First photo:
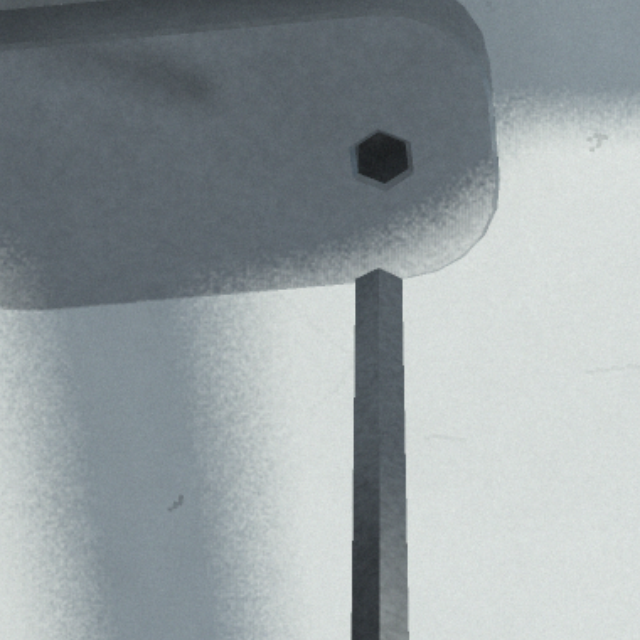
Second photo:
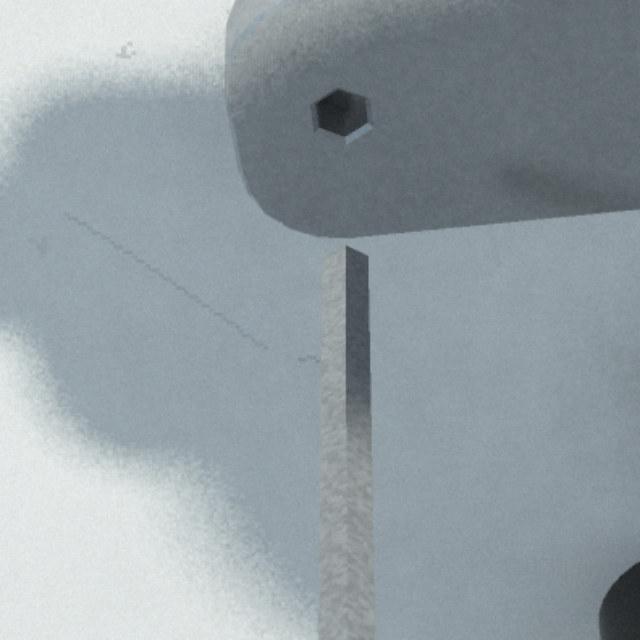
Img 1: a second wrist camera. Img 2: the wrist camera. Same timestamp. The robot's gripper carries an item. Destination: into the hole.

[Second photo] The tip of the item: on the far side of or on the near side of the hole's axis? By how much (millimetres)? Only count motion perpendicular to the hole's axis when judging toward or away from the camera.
0.0 mm
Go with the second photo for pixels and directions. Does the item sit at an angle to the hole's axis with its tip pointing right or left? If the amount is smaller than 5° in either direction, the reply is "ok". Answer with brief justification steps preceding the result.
Tip at [345, 264]
30 mm back along its center line: [346, 532]
If it were straight, that would be at [353, 555]
The difference has a component of 6.3 px left
At about 15.54 px/mm, that's 6.3 / 15.54 = 0.4 mm
Its rear end leans asin(0.4 / 30) = 1° that way, so its tip points right
Final answer: ok
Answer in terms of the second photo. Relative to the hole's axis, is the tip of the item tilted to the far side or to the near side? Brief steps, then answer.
If it were straight, the item would be seen about 39° from end-on
It's seen about 35° from end-on
Its rear end leans 39 - 35 = 4° to the near side, so its tip points to the far side
Final answer: far side
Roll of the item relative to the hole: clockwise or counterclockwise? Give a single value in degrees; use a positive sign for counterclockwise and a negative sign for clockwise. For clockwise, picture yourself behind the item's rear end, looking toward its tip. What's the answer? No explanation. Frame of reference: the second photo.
-6
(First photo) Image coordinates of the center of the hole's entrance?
[381, 160]
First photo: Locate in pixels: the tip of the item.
[378, 287]
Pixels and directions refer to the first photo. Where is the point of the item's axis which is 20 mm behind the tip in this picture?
[379, 463]
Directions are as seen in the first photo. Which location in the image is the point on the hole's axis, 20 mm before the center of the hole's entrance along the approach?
[378, 289]
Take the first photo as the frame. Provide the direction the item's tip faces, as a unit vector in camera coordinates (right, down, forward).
[-0.02, -0.63, 0.77]
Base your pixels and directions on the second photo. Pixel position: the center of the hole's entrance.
[341, 116]
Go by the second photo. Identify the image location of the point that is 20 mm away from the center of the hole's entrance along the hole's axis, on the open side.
[346, 266]
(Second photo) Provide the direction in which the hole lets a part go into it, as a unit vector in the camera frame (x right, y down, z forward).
[-0.03, -0.68, 0.73]
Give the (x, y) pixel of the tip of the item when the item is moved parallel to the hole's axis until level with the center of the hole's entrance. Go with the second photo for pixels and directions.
[341, 116]
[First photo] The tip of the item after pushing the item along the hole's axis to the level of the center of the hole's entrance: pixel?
[381, 160]
